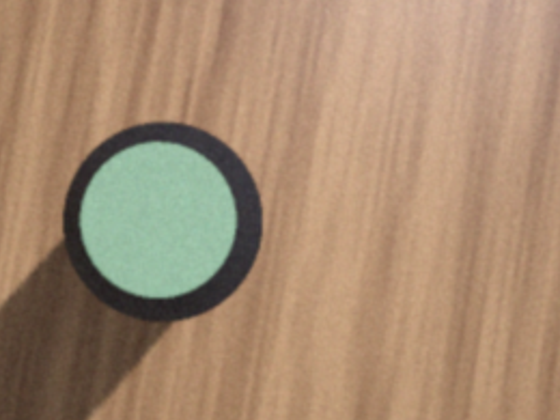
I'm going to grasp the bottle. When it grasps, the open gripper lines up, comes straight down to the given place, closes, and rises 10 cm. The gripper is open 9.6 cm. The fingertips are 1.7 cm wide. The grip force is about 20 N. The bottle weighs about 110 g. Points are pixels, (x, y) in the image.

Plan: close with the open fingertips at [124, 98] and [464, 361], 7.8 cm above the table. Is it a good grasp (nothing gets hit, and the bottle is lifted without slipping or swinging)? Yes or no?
No
